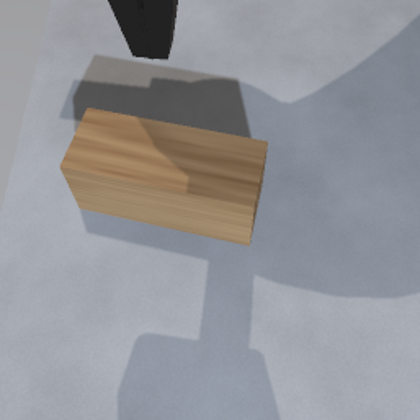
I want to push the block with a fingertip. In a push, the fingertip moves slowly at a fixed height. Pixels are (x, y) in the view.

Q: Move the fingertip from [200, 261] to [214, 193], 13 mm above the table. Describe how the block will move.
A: It slides, and turns counterclockwise by about 25° (seen from above).

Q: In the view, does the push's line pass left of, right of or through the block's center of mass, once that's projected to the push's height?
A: Right of it

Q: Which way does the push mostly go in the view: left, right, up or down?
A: up
